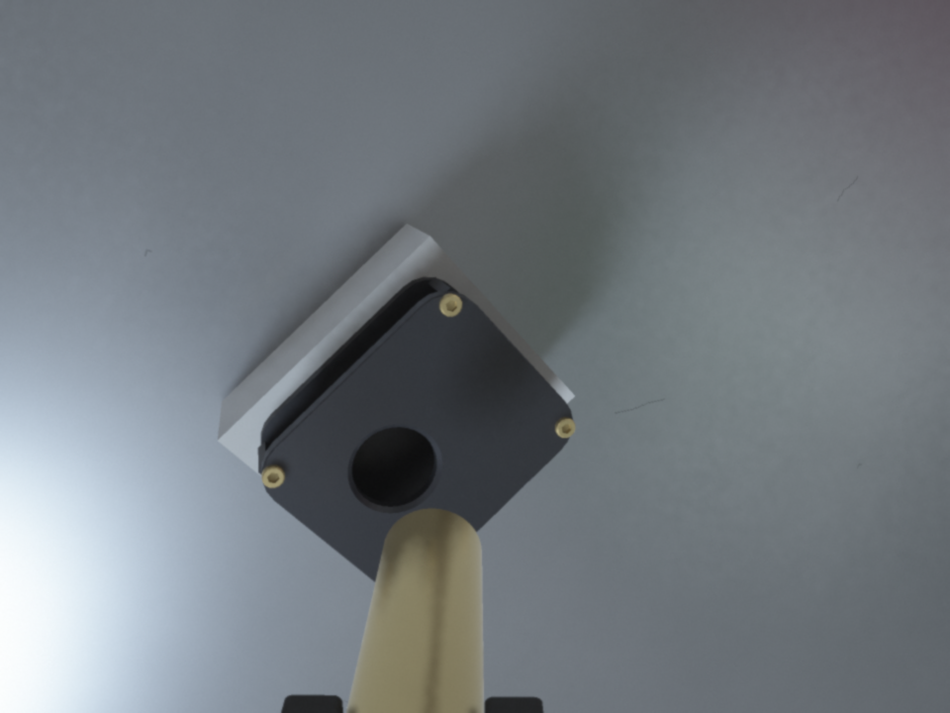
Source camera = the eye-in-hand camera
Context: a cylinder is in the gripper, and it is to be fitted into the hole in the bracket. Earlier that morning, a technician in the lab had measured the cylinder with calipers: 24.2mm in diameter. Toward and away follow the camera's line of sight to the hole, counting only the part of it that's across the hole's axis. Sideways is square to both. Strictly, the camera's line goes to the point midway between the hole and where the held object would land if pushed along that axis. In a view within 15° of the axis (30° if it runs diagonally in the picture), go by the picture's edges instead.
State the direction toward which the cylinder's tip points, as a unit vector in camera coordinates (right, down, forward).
[0.00, -0.28, 0.96]
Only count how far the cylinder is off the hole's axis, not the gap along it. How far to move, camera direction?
6.0 mm toward the camera.
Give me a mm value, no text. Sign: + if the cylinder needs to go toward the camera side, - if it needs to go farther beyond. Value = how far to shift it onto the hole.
6.0
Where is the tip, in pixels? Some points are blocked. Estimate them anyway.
(432, 553)
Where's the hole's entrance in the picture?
(395, 469)
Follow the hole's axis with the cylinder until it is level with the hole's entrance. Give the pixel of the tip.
(403, 486)
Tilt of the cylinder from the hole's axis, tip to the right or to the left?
Right
